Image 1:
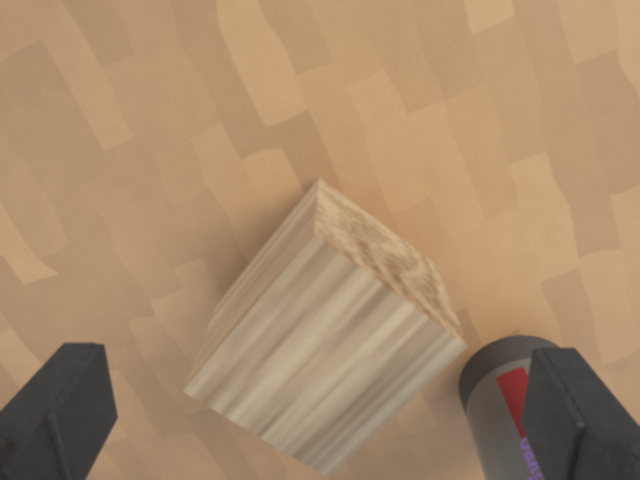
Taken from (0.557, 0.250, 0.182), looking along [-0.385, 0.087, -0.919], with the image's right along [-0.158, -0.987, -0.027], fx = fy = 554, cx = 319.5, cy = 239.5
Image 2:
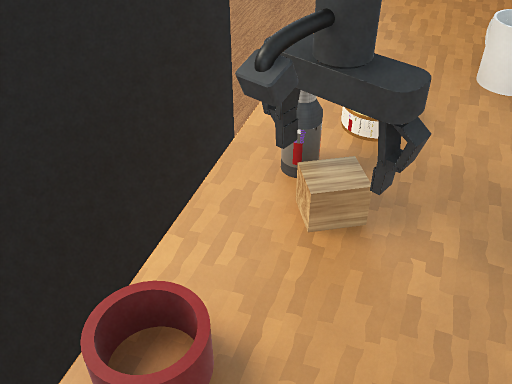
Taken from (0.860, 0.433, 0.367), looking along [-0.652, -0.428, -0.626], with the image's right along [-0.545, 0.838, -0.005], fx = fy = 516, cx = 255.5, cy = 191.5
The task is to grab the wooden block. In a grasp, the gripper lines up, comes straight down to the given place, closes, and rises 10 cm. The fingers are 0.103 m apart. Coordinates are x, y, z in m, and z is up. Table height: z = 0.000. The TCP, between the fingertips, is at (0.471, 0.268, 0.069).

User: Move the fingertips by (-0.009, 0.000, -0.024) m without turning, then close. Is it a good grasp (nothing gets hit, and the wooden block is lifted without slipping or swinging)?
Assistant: Yes
